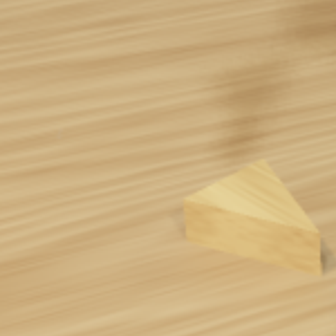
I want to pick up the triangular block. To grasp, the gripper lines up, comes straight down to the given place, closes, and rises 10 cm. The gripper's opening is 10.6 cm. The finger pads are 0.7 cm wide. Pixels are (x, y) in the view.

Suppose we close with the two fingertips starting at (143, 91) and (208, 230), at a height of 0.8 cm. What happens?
A finger hits the triangular block on the way in.
